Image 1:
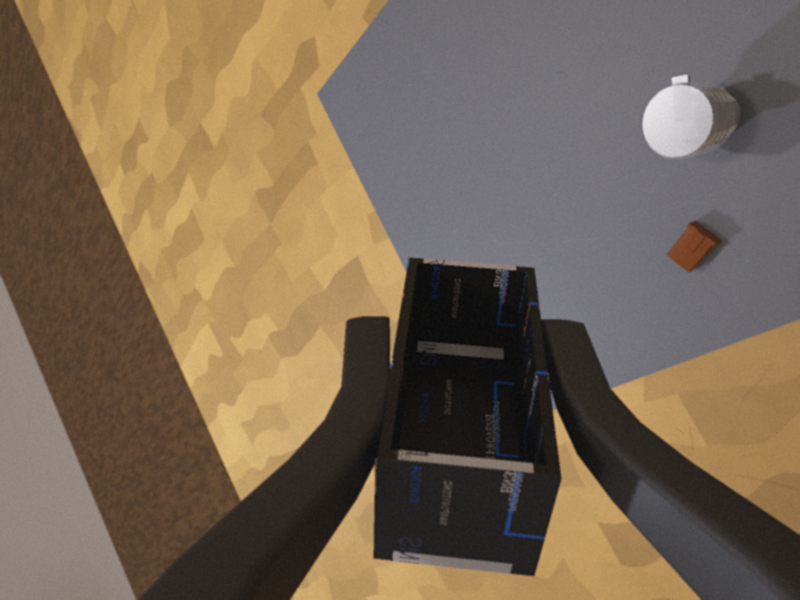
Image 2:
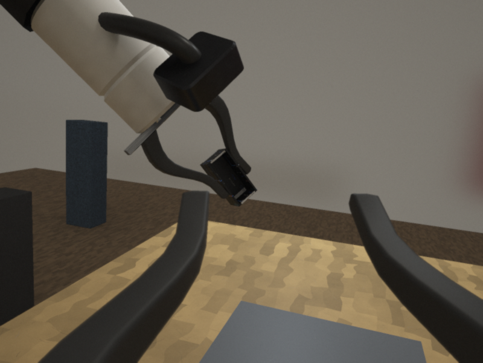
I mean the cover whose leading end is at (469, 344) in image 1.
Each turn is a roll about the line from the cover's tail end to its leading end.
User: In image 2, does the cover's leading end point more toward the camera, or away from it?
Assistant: toward
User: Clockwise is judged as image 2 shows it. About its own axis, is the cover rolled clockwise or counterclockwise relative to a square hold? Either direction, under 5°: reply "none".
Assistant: clockwise
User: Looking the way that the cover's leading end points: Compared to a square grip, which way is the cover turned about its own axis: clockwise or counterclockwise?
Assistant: counterclockwise
